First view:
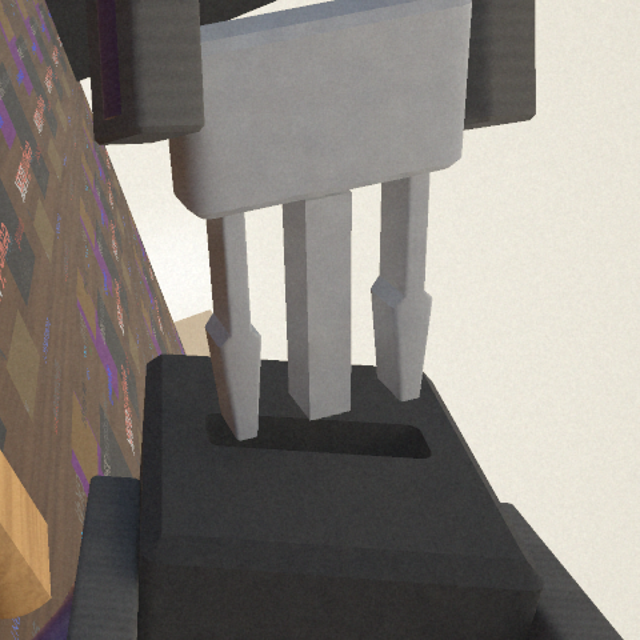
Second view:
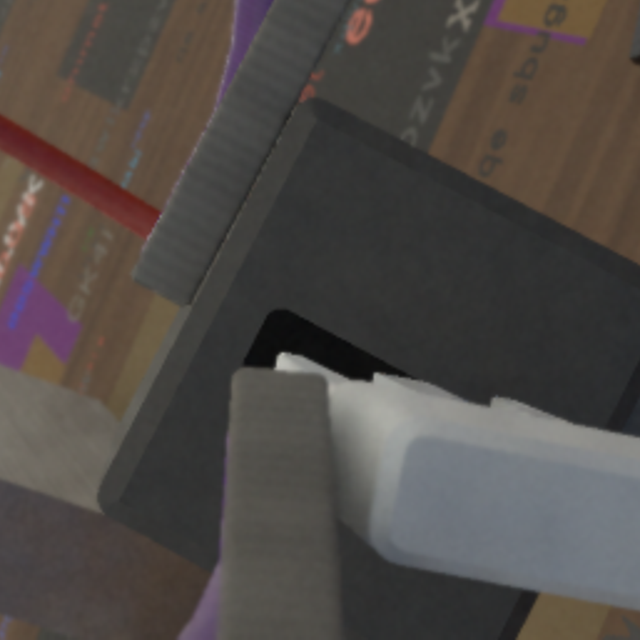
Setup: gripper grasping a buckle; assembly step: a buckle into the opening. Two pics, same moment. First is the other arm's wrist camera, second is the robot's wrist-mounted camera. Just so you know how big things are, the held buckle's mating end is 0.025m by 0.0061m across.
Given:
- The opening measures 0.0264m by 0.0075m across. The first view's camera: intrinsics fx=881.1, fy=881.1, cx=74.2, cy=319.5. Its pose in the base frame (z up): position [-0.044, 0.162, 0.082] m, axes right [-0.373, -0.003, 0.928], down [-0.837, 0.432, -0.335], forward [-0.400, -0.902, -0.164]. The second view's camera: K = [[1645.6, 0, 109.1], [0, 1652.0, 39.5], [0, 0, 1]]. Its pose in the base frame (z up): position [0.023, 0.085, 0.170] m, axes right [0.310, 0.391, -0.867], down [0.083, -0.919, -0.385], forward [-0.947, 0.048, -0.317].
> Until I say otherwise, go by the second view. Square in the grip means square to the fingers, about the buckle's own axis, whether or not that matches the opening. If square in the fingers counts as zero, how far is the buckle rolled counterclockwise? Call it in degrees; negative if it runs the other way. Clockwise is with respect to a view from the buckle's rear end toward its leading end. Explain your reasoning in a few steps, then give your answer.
Across its leading end, its midline runs from [386, 444] to [399, 376]
Square in the fingers, that would run from [391, 445] to [395, 376]
So it's rolled about 9° clockwise
Answer: -9
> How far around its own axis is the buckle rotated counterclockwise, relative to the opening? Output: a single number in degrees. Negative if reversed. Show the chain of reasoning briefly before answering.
Across its leading end, its midline runs from [386, 444] to [399, 376]
Matched to the opening, that would run from [378, 441] to [408, 379]
So it's rolled about 16° counterclockwise
Answer: 16
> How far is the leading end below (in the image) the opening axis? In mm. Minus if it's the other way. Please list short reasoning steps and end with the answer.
Leading end at [393, 410], opening at [382, 406]
Gap along the axis ≈ 4.5 mm
Pushed straight in, it lands at [387, 403]
Its miss has a component of 3.7 px toward the top of the picture
Scale that way ≈ 11.05 px/mm
Offset = 3.7 / 11.05 = 0.3 mm
Answer: -0.3
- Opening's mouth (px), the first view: [315, 435]
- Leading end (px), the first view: [319, 405]
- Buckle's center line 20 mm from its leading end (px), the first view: [316, 253]
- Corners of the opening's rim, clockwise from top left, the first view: [204, 412], [418, 425], [435, 459], [207, 445]
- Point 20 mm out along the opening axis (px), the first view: [339, 284]
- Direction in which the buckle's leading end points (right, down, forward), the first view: [0.14, 0.87, 0.47]
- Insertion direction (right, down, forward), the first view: [-0.02, 0.90, 0.43]
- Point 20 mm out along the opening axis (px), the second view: [411, 444]
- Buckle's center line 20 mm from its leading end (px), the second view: [468, 453]
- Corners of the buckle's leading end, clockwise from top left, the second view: [279, 351], [518, 401], [506, 468], [265, 420]
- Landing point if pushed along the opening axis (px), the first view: [314, 437]
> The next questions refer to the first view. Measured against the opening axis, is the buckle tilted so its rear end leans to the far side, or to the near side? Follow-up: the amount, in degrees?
6° to the near side
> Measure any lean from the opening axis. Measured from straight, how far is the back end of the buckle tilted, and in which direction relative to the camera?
6°, toward the camera
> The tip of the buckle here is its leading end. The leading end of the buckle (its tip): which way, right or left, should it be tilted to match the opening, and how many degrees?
Left, 8°
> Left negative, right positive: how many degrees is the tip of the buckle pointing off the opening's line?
8°
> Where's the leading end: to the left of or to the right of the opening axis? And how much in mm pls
0.1 mm left
